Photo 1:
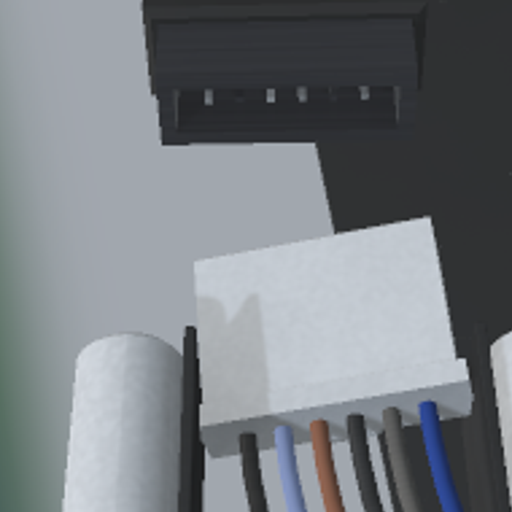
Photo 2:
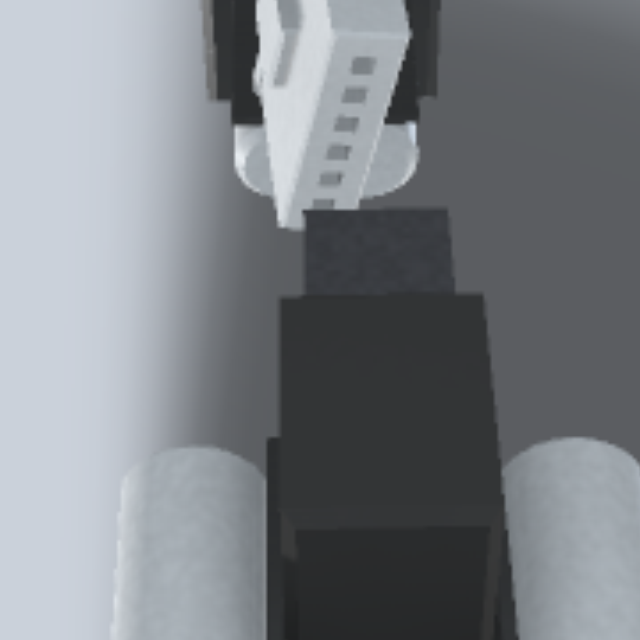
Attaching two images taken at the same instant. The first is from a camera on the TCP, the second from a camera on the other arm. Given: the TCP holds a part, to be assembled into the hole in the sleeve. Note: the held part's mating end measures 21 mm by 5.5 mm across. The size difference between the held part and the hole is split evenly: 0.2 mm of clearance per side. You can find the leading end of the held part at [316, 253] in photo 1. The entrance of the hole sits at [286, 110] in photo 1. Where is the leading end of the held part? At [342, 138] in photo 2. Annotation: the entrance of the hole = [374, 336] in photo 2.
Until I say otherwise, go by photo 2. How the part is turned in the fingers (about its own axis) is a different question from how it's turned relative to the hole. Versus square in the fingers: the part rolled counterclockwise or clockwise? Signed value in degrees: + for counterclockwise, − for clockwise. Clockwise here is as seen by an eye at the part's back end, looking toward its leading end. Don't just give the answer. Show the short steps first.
Across its leading end, its midline runs from [304, 137] to [379, 139]
Square in the fingers, that would run from [304, 142] to [380, 134]
So it's rolled about 11° counterclockwise
=> 11
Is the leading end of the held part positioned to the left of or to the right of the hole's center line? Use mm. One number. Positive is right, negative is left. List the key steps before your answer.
Leading end at [342, 138], hole at [374, 336]
Gap along the axis ≈ 16.4 mm
Pushed straight in, it lands at [348, 314]
Its miss has a component of 24.1 px left
Scale that way ≈ 15.17 px/mm
Offset = 24.1 / 15.17 = 1.6 mm
=> -1.6
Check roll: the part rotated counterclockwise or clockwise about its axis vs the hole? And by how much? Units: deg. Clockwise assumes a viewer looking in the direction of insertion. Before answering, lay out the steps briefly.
Across its leading end, its midline runs from [304, 137] to [379, 139]
Matched to the hole, that would run from [304, 142] to [380, 134]
So it's rolled about 11° counterclockwise
=> Counterclockwise, 11°
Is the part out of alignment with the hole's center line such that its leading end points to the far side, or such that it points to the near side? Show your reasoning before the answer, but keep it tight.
Leading end at [342, 138]
10 mm back along its center line: [325, 38]
If it were straight, that would be at [338, 44]
The difference has a component of 7.2 px to the near side
At about 9.94 px/mm, that's 7.2 / 9.94 = 0.7 mm
Its back end leans asin(0.7 / 10) = 4° that way, so its leading end points to the far side
=> Far side
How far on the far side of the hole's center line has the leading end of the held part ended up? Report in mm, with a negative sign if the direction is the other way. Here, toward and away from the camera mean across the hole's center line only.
-2.3
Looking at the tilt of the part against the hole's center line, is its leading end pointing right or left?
Right
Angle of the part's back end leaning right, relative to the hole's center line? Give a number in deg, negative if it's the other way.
-6
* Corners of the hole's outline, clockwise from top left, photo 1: [172, 90], [400, 85], [397, 128], [176, 133]
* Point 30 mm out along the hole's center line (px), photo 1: [293, 370]
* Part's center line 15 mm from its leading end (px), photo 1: [334, 404]
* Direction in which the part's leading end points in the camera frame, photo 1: [-0.08, -0.78, 0.62]
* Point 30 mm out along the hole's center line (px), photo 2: [359, 34]
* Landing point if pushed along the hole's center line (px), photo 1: [310, 121]
